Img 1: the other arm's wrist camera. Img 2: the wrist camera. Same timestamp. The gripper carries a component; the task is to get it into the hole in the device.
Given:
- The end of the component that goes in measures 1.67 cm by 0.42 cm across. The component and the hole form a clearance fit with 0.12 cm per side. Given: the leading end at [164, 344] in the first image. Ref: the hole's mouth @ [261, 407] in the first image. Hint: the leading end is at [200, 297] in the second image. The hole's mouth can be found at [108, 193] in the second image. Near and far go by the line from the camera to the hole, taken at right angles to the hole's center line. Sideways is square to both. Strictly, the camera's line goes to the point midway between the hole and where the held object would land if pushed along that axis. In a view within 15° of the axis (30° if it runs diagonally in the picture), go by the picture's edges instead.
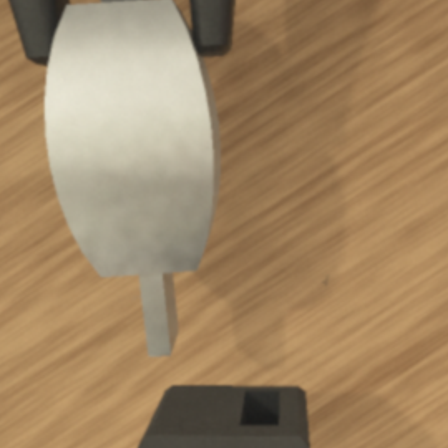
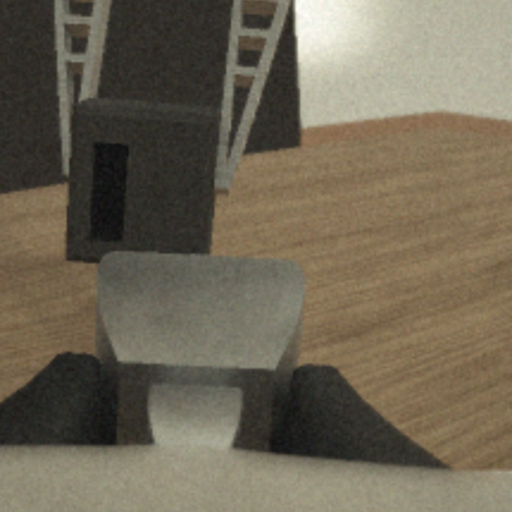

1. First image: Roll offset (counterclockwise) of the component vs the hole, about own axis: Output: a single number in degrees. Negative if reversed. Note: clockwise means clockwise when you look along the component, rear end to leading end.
2
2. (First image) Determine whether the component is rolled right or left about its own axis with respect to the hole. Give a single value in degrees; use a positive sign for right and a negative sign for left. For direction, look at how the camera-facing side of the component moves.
2
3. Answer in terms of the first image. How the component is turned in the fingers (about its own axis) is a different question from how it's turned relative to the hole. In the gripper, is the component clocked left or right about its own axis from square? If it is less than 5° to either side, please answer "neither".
neither
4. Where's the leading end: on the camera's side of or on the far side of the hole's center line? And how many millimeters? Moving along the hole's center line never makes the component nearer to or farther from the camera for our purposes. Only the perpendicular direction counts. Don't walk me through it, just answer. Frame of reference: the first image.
18 mm to the far side
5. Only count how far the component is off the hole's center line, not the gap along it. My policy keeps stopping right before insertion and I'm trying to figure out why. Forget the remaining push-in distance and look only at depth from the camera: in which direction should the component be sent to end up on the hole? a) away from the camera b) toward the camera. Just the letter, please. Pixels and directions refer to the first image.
b
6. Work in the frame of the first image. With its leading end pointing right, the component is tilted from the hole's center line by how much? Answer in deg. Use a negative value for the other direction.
4
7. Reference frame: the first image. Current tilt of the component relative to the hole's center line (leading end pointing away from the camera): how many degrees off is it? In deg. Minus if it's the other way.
2
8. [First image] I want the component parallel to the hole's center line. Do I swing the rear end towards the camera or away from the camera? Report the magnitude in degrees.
2° away
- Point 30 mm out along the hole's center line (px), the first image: [260, 239]
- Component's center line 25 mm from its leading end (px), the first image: [150, 217]
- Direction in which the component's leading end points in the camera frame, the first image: [0.07, 0.96, 0.29]
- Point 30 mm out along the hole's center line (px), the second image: [71, 228]
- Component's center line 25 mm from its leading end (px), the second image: [197, 342]
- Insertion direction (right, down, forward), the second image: [0.08, -0.24, 0.97]
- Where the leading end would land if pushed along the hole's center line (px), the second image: [203, 286]
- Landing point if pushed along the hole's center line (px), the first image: [165, 379]
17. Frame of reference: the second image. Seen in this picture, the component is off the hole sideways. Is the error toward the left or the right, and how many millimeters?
Toward the right, 25 mm
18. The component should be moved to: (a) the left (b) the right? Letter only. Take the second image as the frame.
a
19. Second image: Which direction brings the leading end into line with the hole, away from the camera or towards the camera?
Towards
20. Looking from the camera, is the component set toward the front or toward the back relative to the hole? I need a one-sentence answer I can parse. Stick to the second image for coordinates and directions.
It is set toward the back.
